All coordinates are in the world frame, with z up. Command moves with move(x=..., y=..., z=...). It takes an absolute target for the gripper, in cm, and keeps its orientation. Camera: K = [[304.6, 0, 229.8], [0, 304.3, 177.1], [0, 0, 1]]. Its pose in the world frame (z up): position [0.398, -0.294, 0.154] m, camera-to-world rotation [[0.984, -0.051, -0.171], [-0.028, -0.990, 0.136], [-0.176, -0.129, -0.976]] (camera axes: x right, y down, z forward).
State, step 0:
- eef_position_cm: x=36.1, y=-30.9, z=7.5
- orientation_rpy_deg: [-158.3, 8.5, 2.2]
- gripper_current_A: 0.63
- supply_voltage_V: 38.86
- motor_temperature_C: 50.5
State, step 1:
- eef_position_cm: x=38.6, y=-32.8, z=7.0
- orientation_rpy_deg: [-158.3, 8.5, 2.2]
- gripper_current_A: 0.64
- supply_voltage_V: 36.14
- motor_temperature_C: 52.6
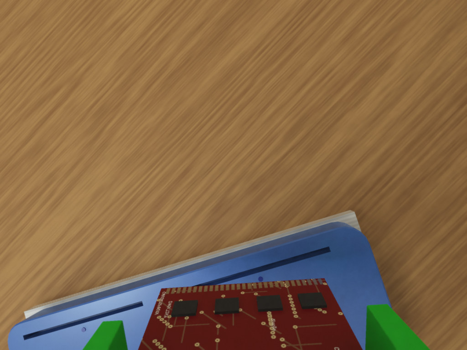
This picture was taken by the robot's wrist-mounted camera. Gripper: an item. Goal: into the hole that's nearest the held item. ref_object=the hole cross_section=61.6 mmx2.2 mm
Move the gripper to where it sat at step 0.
move(x=36.1, y=-30.9, z=7.5)
